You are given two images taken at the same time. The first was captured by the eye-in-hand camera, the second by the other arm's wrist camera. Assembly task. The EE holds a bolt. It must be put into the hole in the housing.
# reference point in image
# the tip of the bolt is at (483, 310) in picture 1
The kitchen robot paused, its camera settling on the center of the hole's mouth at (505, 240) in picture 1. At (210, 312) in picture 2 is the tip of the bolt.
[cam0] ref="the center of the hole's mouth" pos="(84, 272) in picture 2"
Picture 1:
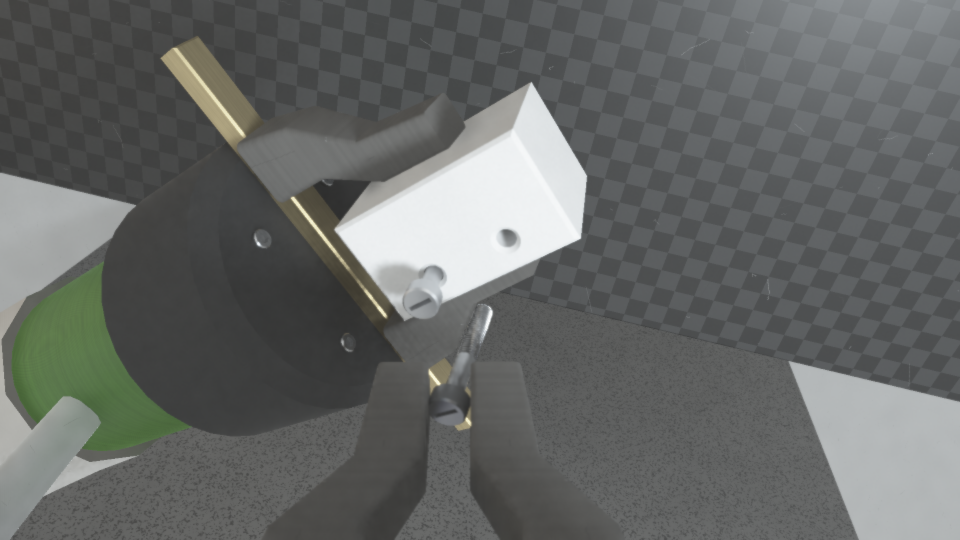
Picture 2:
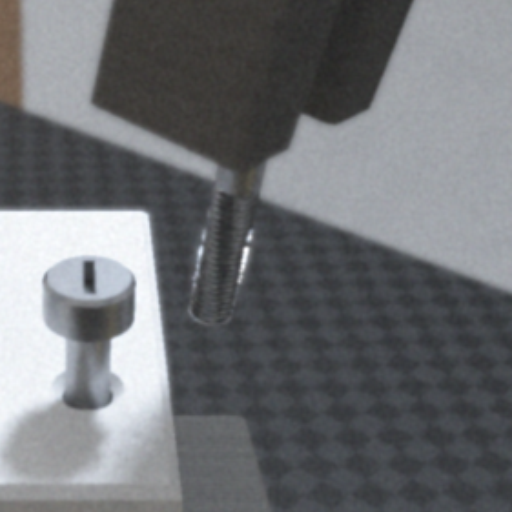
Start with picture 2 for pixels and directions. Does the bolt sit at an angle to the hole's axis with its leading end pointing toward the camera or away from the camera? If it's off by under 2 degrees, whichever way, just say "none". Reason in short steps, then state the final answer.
If it were straight, the bolt would be seen about 57° from end-on
It's seen about 49° from end-on
Its back end leans 57 - 49 = 8° toward the camera, so its leading end points away from the camera
So: away
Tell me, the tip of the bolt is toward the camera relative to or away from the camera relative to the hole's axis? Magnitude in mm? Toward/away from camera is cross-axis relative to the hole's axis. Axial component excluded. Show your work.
Picture 2: leading end at (210, 312), hole at (84, 272)
Picture 1: leading end at (483, 310), hole at (505, 240)
Let g be the gap along the axis, d the offset away from picture 2's camera, and s the offset to the right in picture 2
s ≈ 11.8 mm
In picture 2 it looks -3.4 mm out along the axis: 0.85 g + 0.53 d - 0.03 s = -3.4
In picture 1 it looks 15.5 mm out along the axis: 0.49 g - 0.58 d + 0.65 s = 15.5
Solving: g = 3.2 mm, d = -10.8 mm
So: 10.8 mm toward
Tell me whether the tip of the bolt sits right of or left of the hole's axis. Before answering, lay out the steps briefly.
Leading end at (210, 312), hole at (84, 272)
Gap along the axis ≈ 3.1 mm
Pushed straight in, it lands at (208, 341)
Its miss has a component of 125.9 px right
Scale that way ≈ 10.71 px/mm
Offset = 125.9 / 10.71 = 11.8 mm
So: right
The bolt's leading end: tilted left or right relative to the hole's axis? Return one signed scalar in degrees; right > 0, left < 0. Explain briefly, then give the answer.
Leading end at (210, 312)
10 mm back along its center line: (229, 223)
If it were straight, that would be at (217, 213)
The difference has a component of 11.4 px right
At about 12.04 px/mm, that's 11.4 / 12.04 = 0.9 mm
Its back end leans asin(0.9 / 10) = 5° that way, so its leading end points left
So: -5
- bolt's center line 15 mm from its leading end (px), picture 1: (464, 361)
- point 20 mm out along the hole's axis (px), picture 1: (490, 292)
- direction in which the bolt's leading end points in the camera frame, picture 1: [0.25, -0.62, 0.74]
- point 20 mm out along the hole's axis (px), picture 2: (86, 82)
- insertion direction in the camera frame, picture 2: [0.00, 0.86, 0.52]
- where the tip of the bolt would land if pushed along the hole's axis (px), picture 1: (486, 302)
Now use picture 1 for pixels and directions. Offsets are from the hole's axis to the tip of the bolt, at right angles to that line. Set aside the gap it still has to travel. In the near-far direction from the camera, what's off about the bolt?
It's too far from the camera.
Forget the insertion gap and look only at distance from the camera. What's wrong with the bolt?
Too far from the camera.
